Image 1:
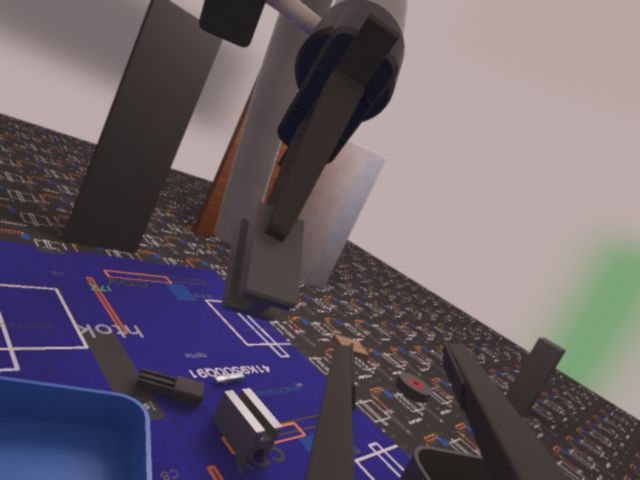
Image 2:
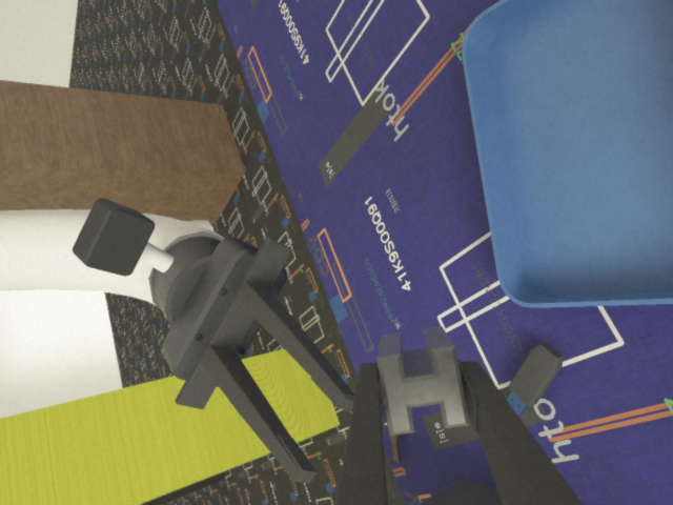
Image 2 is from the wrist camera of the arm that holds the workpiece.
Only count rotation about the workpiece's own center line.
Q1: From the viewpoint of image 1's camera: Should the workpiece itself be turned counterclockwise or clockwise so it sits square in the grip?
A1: counterclockwise
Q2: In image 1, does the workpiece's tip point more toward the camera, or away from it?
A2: toward
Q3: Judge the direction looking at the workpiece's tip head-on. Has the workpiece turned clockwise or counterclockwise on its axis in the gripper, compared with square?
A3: clockwise
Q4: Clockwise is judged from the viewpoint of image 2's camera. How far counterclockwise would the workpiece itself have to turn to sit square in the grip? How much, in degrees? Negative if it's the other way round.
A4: -8
